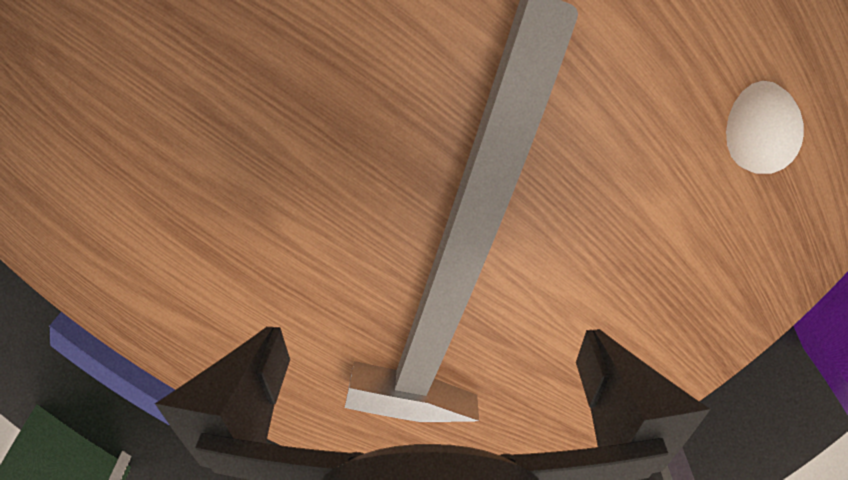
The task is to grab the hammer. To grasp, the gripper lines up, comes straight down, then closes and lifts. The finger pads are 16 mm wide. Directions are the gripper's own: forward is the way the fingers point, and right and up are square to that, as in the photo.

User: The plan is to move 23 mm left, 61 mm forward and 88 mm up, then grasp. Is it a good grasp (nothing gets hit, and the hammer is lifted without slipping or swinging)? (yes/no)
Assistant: no

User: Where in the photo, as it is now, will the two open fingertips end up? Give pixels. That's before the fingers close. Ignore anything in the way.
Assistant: [245, 58] and [511, 48]

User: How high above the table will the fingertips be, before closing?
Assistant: 9 mm
